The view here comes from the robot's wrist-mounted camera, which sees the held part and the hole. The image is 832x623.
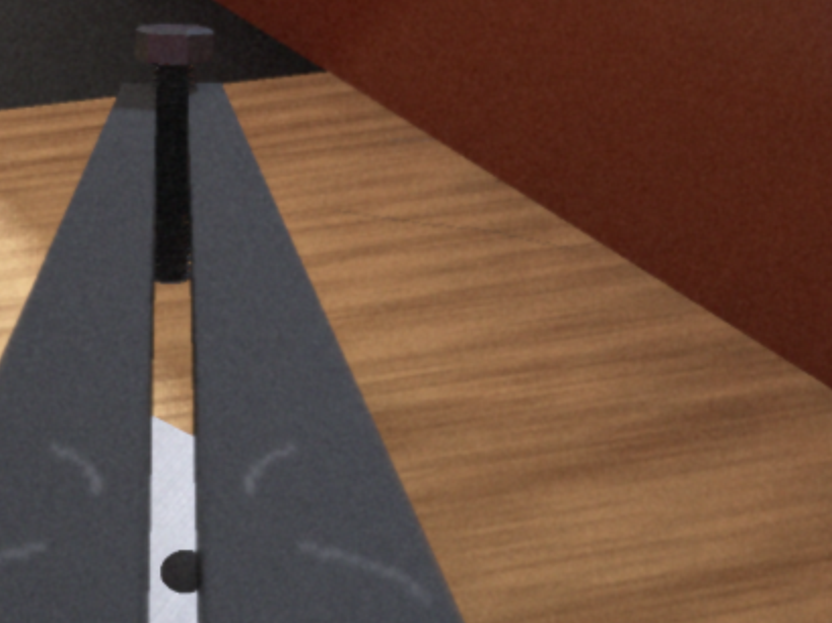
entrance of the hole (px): (185, 571)
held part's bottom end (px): (169, 278)
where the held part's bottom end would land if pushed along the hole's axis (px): (180, 519)
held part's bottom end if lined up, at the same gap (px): (175, 325)
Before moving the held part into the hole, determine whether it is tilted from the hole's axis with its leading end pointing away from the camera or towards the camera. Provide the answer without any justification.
towards
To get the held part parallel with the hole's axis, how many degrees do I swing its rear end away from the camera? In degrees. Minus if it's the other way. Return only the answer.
-23
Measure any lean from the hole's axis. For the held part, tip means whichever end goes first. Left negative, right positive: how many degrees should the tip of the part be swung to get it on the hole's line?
4°
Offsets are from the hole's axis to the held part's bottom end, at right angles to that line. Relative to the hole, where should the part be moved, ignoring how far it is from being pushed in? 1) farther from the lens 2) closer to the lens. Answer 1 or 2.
2
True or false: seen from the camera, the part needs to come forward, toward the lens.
True
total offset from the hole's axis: 5 mm
